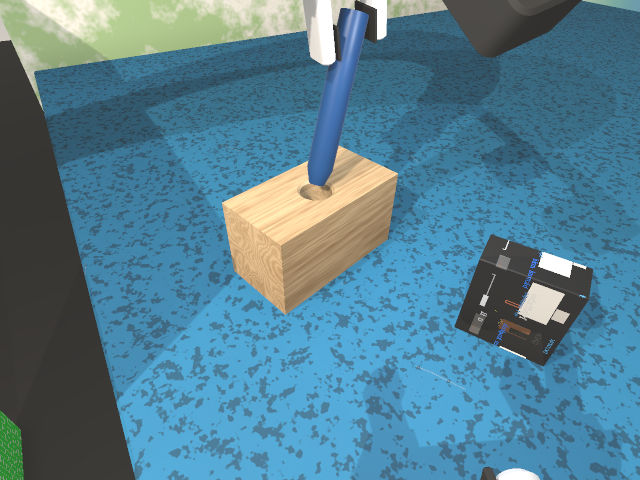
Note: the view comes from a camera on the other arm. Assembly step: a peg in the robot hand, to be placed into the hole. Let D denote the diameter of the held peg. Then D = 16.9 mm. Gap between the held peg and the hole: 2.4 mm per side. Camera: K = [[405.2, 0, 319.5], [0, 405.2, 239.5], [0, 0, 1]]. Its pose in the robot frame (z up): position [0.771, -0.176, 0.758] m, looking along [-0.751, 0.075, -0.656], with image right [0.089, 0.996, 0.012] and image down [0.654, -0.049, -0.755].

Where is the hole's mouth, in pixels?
[316, 189]
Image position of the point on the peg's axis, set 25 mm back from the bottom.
[324, 145]
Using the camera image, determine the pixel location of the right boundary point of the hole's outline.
[332, 189]
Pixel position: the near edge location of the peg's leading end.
[317, 185]
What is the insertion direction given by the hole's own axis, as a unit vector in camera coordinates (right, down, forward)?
[-0.01, 0.75, 0.66]
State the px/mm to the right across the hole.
1.5
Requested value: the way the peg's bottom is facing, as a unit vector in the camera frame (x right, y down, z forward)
[-0.22, 0.91, 0.35]
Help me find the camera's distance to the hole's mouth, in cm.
27.3 cm
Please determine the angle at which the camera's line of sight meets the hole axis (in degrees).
56.1
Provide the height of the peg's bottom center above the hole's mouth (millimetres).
5
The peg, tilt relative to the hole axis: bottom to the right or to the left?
left
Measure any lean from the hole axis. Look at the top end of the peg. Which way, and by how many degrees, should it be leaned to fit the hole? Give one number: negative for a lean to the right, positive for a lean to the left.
+11.9°
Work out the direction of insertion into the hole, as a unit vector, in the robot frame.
[0.00, 0.00, -1.00]
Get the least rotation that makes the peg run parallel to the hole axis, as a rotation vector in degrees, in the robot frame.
[14, 18, 0]
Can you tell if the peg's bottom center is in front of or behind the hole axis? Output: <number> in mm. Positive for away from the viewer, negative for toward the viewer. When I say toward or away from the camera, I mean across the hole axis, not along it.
0
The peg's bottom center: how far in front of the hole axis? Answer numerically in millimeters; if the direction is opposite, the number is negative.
0
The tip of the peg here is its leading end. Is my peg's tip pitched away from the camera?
No.
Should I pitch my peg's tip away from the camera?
Yes.
